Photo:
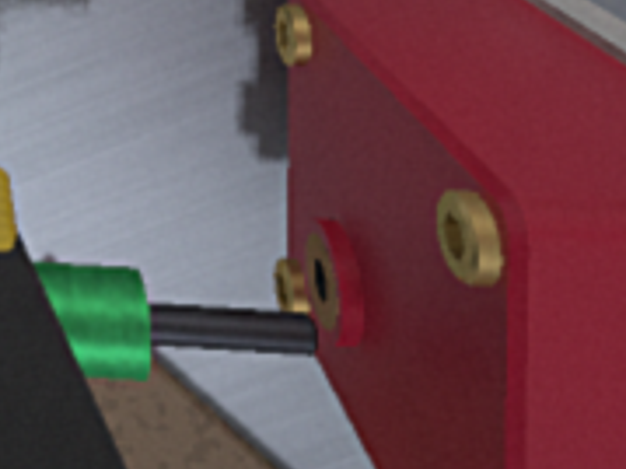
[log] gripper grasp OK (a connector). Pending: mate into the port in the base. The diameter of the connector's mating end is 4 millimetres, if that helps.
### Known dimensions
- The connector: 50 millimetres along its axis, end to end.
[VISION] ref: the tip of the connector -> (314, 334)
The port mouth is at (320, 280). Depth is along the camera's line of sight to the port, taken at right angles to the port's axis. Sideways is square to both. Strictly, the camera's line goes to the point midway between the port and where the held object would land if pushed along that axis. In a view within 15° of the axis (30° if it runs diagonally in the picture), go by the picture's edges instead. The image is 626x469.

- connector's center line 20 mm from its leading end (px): (121, 321)
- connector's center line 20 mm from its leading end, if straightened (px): (121, 326)

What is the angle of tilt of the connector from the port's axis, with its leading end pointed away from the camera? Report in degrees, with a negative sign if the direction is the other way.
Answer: 1

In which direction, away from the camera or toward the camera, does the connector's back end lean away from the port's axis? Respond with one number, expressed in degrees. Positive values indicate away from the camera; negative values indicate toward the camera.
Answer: -1

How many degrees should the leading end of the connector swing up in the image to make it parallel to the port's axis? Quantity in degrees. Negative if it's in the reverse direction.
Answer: 1
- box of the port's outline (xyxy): [313, 258, 328, 303]
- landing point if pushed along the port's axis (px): (341, 335)
